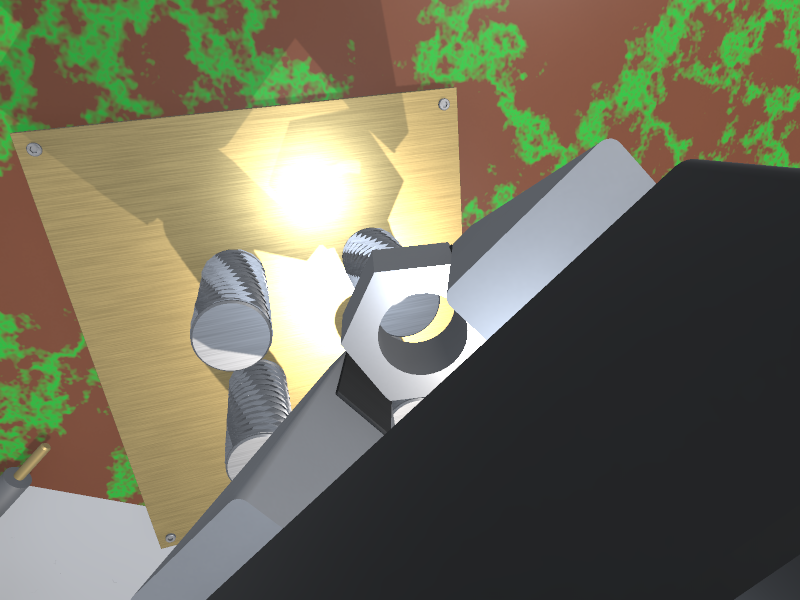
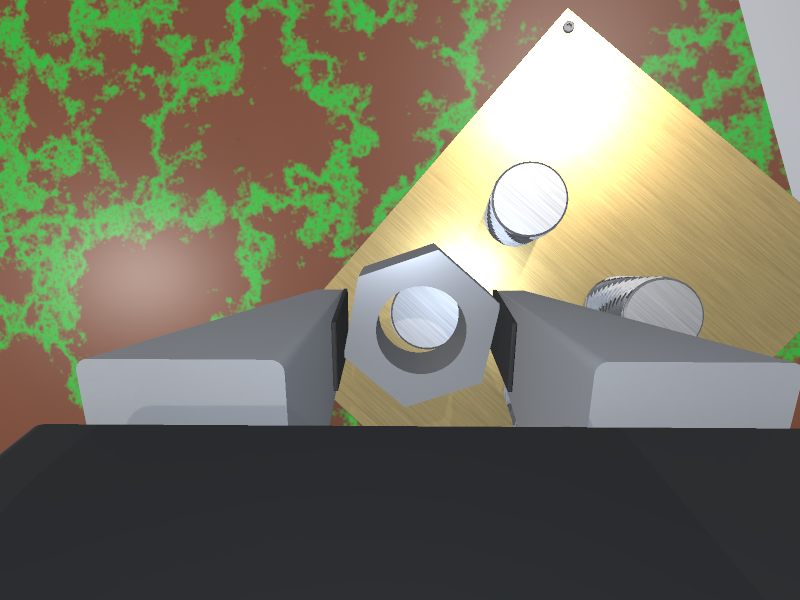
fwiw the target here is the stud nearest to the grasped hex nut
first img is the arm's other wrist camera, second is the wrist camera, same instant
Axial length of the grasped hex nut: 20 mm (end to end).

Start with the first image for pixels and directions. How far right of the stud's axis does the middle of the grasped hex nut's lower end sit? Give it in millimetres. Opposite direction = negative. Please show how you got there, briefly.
Leading end at [415, 306], stud at [405, 304]
Gap along the axis ≈ 5.2 mm
Pushed straight on, it lands at [410, 300]
Its miss has a component of 4.5 px right
Scale that way ≈ 3.09 px/mm
Offset = 4.5 / 3.09 = 1.5 mm
Final answer: +1.5
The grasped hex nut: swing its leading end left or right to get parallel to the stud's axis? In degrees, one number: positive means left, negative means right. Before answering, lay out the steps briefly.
Leading end at [415, 306]
20 mm back along its center line: [422, 334]
If it were straight, that would be at [436, 334]
The difference has a component of 13.3 px left
At about 3.55 px/mm, that's 13.3 / 3.55 = 3.7 mm
Its tail end leans asin(3.7 / 20) = 11° that way, so its leading end points right
Final answer: +11
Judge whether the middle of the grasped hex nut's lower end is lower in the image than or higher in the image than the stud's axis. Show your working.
Leading end at [415, 306], stud at [405, 304]
Gap along the axis ≈ 5.2 mm
Pushed straight on, it lands at [410, 300]
Its miss has a component of 4.2 px up in the image
Scale that way ≈ 2.94 px/mm
Offset = 4.2 / 2.94 = 1.4 mm
Final answer: higher
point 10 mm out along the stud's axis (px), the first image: [415, 317]
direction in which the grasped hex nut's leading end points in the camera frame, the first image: [-0.08, -0.37, 0.93]
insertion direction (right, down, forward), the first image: [-0.26, -0.37, 0.89]
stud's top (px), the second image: [426, 313]
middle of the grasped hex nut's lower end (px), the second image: [418, 314]
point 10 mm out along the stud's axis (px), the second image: [424, 315]
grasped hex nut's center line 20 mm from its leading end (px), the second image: [421, 330]
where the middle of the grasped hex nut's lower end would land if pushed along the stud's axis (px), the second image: [420, 313]
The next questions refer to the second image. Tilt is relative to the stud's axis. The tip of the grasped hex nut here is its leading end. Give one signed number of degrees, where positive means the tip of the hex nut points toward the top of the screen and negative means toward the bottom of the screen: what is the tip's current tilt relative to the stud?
8
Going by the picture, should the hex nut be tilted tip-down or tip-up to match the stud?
tip-down
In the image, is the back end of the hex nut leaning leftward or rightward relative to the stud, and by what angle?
Rightward, 7°
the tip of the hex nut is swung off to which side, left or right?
left
